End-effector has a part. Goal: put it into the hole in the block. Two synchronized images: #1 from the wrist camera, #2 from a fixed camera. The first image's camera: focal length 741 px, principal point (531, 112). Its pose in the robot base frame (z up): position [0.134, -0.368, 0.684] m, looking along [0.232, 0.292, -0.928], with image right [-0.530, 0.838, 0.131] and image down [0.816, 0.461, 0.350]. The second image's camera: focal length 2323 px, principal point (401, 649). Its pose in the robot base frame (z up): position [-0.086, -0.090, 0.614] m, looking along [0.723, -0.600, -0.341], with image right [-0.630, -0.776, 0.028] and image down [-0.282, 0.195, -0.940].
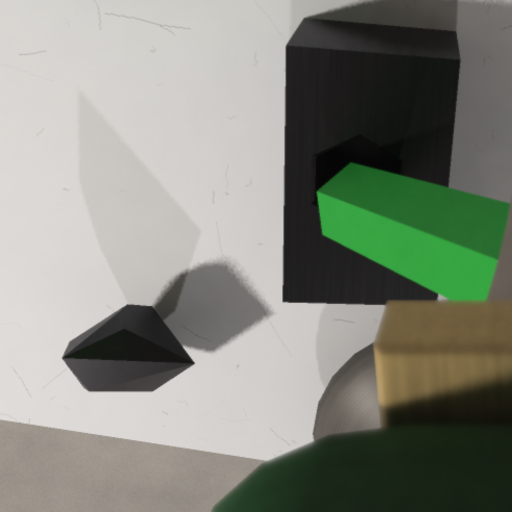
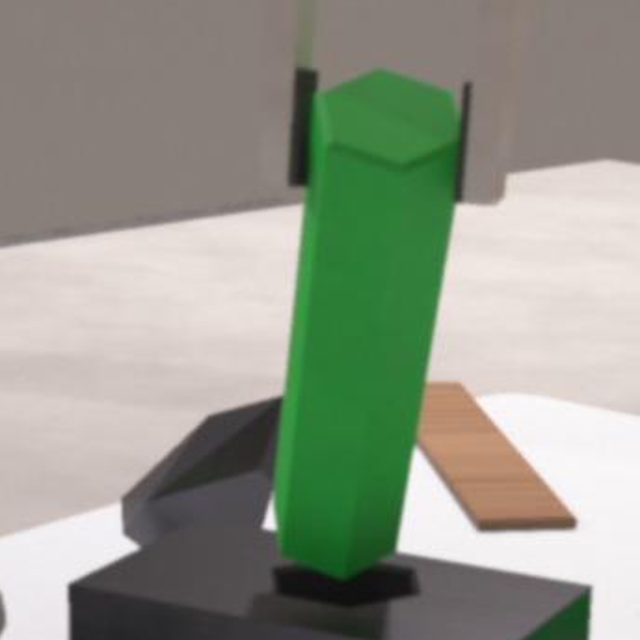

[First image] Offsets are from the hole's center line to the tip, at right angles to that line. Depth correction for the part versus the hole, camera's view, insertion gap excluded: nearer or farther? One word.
nearer
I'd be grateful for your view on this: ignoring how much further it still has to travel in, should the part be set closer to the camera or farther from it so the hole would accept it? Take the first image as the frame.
closer
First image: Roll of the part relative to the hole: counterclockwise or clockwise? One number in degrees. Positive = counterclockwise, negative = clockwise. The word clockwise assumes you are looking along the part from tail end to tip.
7
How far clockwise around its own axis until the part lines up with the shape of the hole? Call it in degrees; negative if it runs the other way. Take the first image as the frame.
7
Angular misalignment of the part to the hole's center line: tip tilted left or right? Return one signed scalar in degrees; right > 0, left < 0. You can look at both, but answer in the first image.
-23
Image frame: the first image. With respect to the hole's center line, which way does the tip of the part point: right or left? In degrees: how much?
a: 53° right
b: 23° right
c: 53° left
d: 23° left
d
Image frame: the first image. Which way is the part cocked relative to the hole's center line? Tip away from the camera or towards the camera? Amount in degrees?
Away, 23°
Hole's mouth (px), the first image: (357, 182)
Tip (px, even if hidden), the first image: (354, 204)
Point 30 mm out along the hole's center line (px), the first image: (347, 233)
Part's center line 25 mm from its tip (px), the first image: (391, 218)
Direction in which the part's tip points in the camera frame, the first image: [-0.57, -0.04, 0.82]
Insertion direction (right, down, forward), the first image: [-0.13, -0.35, 0.93]
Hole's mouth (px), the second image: (345, 581)
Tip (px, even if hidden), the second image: (333, 531)
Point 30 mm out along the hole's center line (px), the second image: (348, 419)
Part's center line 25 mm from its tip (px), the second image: (346, 435)
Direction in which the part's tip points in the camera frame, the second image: [-0.11, 0.62, 0.78]
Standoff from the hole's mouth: 0.0090 m
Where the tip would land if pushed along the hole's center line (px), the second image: (333, 578)
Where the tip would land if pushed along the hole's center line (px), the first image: (357, 190)
